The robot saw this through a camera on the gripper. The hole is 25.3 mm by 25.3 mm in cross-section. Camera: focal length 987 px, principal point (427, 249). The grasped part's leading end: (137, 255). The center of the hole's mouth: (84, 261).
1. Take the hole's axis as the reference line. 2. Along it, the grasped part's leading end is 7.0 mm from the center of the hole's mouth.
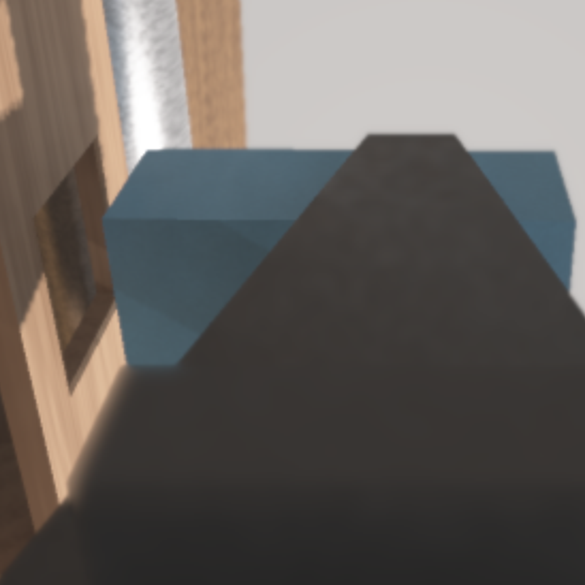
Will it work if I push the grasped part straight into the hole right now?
Yes. It's lined up and straight, so slide it straight in.
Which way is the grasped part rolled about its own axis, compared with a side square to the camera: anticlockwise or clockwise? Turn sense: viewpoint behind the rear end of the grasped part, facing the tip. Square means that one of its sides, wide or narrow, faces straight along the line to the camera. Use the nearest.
Anticlockwise
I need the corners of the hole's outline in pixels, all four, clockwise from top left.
(97, 140), (122, 293), (70, 392), (35, 220)
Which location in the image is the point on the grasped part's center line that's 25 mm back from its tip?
(318, 256)
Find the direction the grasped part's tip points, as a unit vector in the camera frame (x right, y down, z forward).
[-1.00, -0.01, -0.01]
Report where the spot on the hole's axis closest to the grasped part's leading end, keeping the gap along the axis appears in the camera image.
(135, 261)
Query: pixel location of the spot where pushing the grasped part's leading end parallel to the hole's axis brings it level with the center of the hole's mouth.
(86, 255)
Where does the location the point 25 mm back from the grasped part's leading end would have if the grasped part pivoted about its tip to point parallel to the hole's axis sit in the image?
(318, 255)
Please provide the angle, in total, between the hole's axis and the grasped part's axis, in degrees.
0.2
